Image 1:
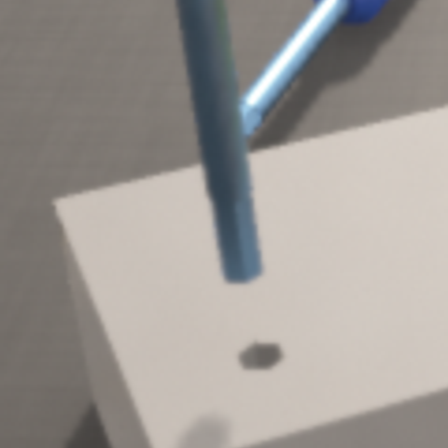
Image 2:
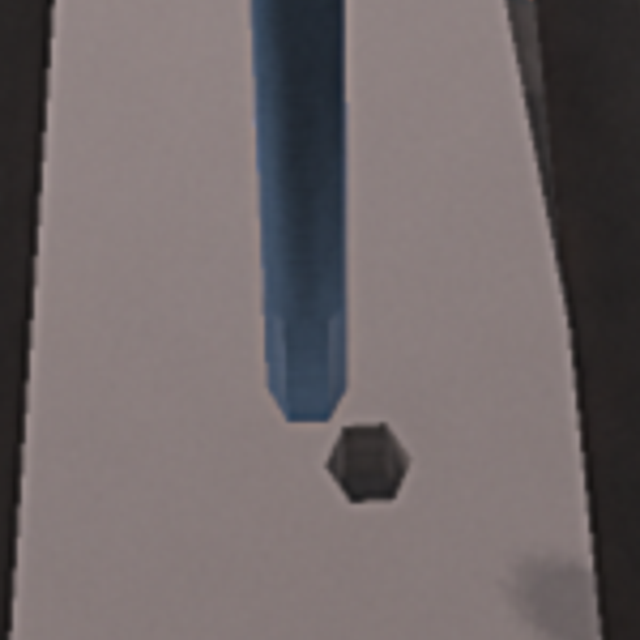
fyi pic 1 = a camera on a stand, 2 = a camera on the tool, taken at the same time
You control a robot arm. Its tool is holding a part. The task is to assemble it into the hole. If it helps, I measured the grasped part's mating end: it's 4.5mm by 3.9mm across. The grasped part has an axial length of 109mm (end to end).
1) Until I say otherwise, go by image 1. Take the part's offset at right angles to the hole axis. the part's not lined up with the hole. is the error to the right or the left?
to the left

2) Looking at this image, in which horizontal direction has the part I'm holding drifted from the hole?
To the left.

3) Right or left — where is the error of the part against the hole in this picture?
Left

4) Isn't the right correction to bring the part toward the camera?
Yes

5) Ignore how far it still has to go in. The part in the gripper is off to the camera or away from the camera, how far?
Away from the camera, 3.4 mm.
